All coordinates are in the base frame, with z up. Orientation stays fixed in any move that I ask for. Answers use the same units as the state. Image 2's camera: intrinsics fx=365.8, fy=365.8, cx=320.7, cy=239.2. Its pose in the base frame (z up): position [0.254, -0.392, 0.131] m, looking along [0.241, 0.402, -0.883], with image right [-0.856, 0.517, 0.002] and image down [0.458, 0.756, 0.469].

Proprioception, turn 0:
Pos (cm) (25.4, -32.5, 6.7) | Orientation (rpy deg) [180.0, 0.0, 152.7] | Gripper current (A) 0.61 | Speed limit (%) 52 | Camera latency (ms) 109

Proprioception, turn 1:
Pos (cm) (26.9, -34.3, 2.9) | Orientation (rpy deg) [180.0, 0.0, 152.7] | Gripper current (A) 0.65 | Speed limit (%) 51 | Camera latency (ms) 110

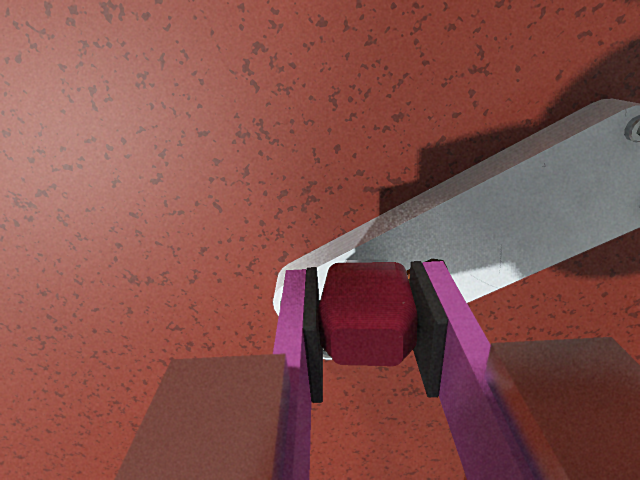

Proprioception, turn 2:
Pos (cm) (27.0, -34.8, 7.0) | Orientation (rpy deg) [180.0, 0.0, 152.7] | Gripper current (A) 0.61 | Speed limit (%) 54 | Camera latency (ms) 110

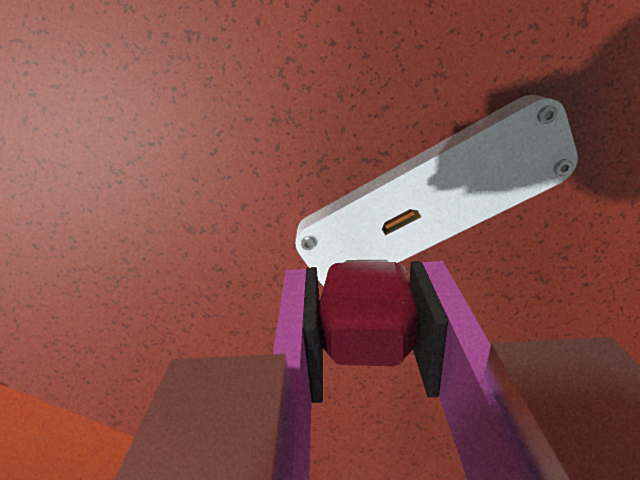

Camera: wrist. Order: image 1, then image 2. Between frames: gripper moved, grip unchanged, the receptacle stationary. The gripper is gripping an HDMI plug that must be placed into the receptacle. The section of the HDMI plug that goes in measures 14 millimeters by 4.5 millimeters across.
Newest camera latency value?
110 ms
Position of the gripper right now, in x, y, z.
(27.0, -34.8, 7.0)
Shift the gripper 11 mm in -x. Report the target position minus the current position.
(-1.1, 0.0, 0.0)
